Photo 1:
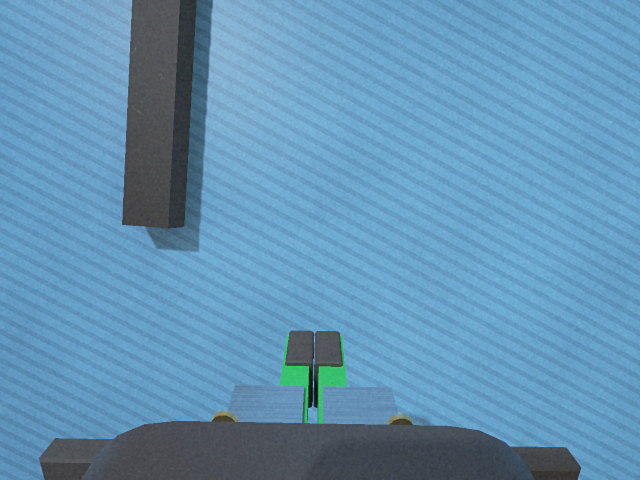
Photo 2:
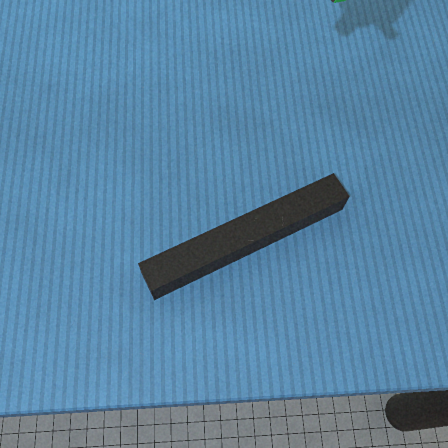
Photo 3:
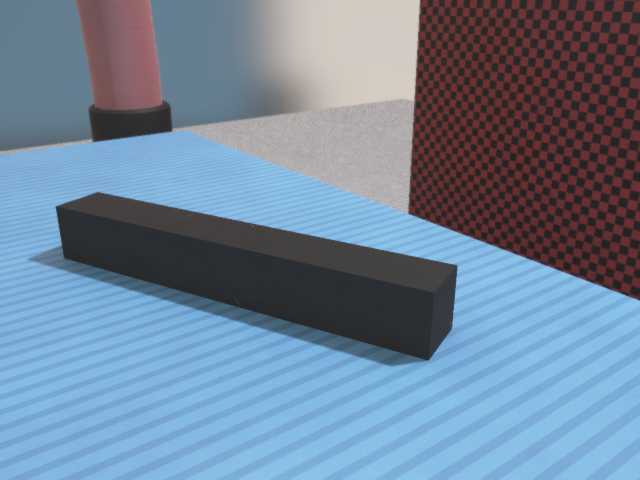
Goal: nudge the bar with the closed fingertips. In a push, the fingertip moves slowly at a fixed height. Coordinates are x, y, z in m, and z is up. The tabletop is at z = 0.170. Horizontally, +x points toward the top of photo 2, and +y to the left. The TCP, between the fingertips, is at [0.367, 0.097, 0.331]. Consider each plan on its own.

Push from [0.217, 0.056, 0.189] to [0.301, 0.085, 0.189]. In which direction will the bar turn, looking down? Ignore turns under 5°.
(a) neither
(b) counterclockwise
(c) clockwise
b

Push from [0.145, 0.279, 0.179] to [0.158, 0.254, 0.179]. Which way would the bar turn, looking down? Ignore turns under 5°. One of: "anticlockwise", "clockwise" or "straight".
straight

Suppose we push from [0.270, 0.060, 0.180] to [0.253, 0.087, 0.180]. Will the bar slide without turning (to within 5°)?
Yes.

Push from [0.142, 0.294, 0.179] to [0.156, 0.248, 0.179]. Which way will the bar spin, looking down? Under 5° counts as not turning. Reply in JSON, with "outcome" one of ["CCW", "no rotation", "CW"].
{"outcome": "no rotation"}

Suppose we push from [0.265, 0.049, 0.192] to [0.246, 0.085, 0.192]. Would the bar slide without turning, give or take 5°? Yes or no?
Yes

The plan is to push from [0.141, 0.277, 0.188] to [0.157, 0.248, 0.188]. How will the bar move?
It slides along with almost no turn.

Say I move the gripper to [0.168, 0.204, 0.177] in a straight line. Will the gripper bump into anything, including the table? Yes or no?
Yes

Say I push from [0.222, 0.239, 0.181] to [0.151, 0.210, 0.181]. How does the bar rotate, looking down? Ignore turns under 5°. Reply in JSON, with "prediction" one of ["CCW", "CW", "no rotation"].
{"prediction": "CCW"}

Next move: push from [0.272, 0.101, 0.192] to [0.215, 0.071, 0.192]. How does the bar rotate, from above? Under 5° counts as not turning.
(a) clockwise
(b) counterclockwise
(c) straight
a

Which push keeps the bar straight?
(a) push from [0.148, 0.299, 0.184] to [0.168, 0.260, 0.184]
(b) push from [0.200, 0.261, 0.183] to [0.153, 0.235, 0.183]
(a)
